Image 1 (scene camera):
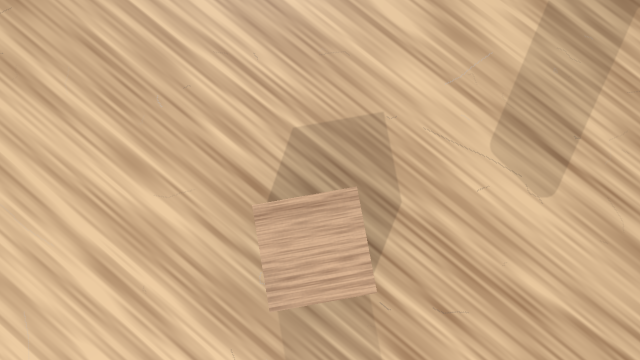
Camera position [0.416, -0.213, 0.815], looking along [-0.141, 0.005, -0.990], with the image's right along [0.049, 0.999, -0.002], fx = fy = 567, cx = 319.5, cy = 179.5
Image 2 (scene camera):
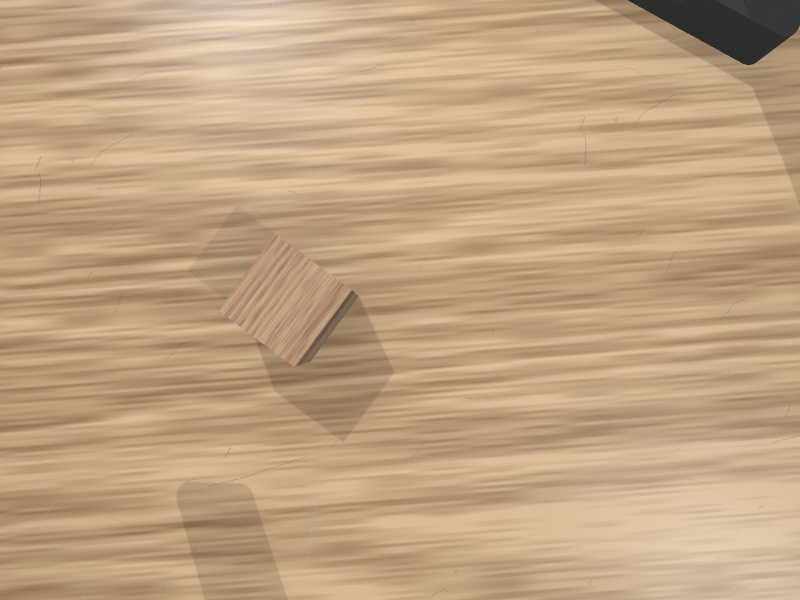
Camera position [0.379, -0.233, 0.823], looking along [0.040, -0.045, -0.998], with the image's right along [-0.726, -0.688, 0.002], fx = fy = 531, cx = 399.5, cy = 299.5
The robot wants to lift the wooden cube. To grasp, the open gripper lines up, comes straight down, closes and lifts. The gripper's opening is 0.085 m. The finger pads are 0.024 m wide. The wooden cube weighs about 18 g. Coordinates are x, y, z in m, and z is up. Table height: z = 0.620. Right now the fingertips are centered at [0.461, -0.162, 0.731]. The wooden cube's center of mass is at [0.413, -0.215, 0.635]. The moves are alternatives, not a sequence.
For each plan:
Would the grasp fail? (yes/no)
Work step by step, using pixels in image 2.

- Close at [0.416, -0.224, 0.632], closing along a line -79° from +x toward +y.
Open fingertips: [243, 378] and [372, 181]
Their height above the table: 0.012 m
Way in: clear.
The fingers overlap it by 0.019 m from their tips.
Width at the pads: 0.030 m
Once gripped, the pads press on it head-on.
Weight: about 18 g
Center of mass: [294, 302], 0.001 m horizontally from the middle of where it's gripped
The pads can hold that.
Answer: no

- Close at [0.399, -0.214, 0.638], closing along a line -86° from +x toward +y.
Open fingertips: [240, 425] and [399, 237]
Their height above the table: 0.018 m
Way in: clear.
The fingers overlap it by 0.013 m from their tips.
Width at the pads: 0.030 m
Once gripped, the pads press on it head-on.
Weight: about 18 g
Center of mass: [294, 302], 0.011 m horizontally from the middle of where it's gripped
The pads can hold that.
Answer: no

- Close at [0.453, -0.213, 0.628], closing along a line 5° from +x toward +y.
Open fingertips: [130, 162] and [306, 303]
Their height above the table: 0.008 m
Way in: a finger hits the wooden cube at [282, 330].
Answer: yes
